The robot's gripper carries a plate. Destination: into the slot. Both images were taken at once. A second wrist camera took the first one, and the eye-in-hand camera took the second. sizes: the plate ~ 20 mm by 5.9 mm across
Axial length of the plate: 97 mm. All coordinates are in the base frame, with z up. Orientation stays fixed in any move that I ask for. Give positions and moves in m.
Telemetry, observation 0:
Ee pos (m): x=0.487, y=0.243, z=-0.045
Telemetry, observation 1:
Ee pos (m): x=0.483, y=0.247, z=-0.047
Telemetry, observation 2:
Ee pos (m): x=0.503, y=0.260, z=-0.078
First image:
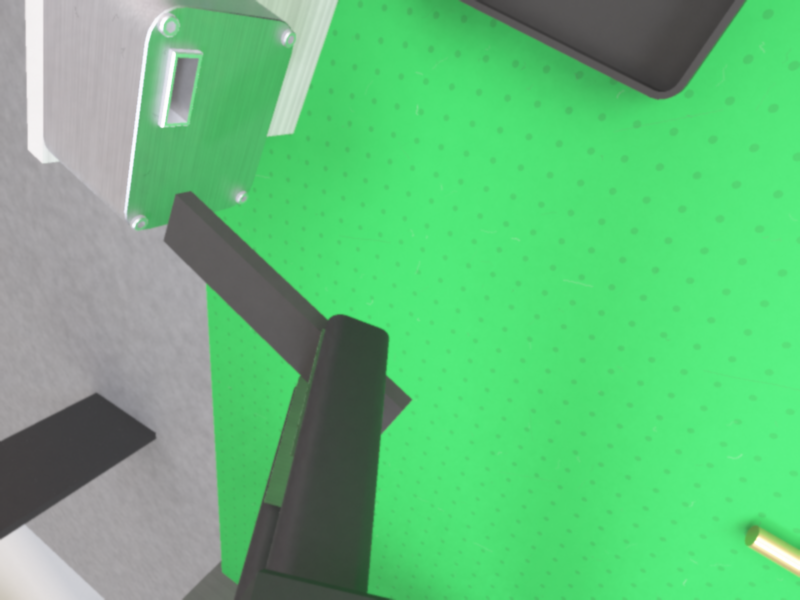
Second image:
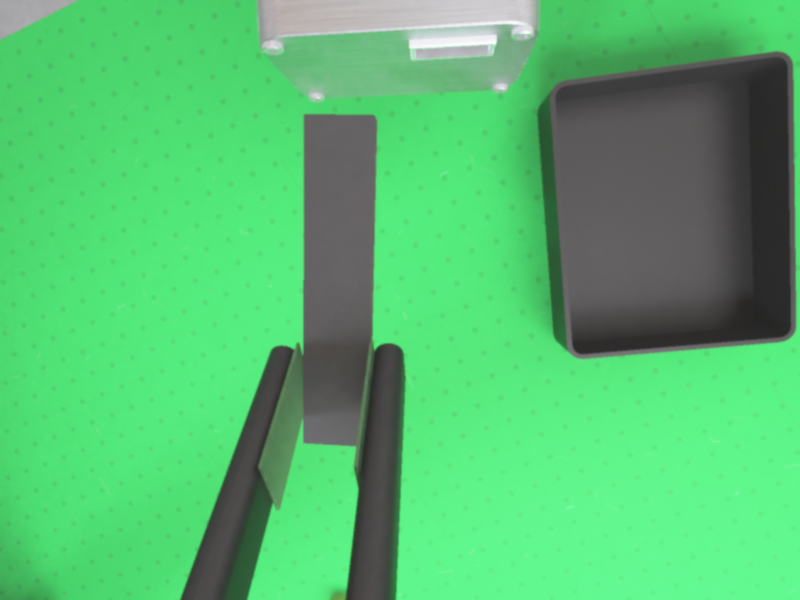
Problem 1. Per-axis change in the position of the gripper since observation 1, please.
x=0.020, y=0.013, z=-0.031
